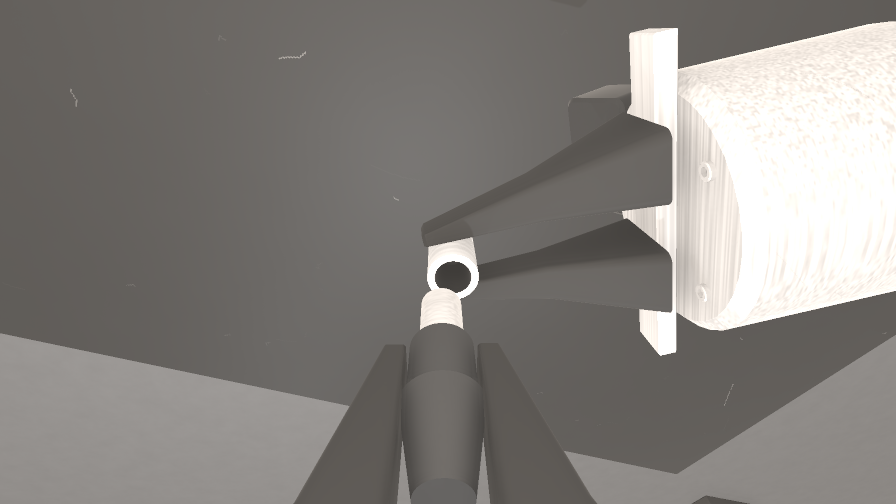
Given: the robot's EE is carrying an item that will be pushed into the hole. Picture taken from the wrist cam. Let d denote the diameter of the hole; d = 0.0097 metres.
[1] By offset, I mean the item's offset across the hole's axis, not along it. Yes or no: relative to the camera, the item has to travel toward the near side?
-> No
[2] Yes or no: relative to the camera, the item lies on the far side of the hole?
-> No
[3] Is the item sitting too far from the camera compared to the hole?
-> No
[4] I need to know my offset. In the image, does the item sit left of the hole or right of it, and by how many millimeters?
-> Left of it, 3.1 mm
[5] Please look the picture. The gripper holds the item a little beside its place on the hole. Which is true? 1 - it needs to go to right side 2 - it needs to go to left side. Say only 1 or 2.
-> 1
